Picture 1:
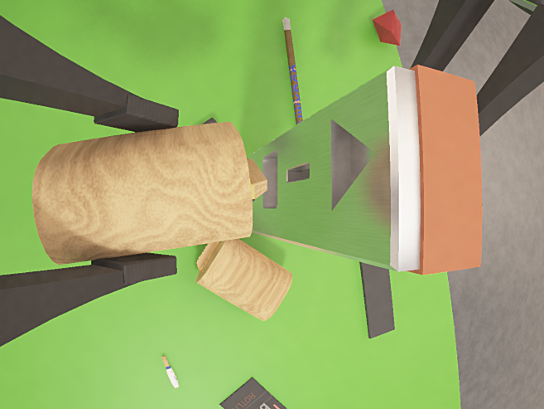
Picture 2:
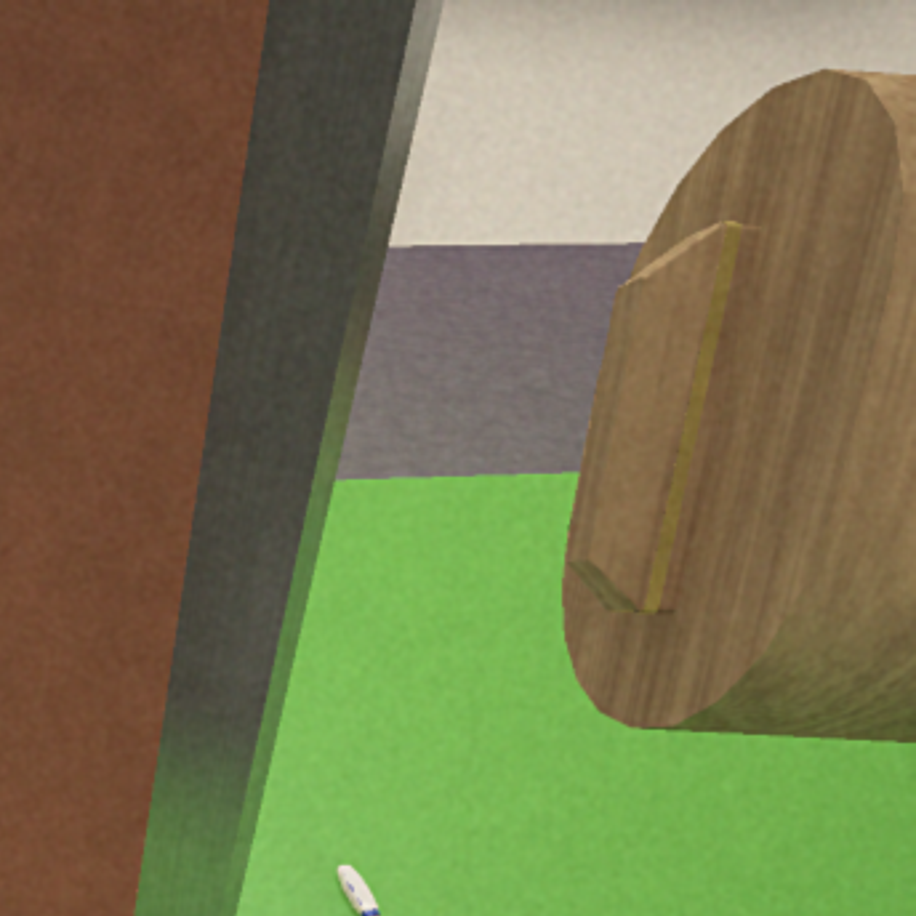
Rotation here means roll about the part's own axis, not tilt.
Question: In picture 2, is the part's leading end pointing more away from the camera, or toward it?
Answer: toward
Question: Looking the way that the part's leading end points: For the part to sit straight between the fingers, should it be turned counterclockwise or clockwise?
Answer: counterclockwise
